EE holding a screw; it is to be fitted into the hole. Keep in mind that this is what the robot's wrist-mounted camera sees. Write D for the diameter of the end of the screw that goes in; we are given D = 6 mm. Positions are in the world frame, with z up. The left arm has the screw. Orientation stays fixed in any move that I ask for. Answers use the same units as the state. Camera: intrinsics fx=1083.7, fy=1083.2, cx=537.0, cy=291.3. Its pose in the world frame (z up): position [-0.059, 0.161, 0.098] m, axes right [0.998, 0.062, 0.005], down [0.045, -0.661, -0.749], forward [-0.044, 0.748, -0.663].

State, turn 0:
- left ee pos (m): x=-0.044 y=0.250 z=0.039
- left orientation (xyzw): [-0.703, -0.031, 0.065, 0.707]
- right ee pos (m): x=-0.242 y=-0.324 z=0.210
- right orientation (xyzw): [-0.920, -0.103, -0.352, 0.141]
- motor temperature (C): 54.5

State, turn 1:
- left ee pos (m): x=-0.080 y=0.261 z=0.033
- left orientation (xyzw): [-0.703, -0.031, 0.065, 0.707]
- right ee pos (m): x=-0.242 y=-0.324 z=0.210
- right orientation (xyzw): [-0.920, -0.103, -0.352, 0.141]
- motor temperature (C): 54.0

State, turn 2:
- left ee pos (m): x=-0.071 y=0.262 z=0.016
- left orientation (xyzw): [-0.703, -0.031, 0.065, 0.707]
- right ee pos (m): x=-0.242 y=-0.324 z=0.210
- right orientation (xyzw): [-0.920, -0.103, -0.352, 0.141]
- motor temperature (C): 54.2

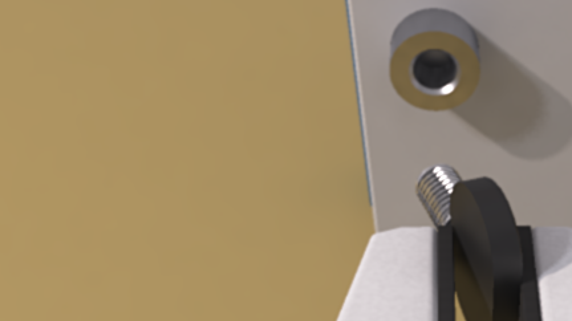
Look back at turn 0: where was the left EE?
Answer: x=-0.044 y=0.250 z=0.039

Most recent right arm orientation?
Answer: [-0.920, -0.103, -0.352, 0.141]

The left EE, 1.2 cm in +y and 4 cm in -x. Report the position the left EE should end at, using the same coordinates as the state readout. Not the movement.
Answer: x=-0.111 y=0.274 z=0.016

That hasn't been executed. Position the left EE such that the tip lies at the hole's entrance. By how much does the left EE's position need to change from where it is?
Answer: x=-0.005 y=0.032 z=-0.002
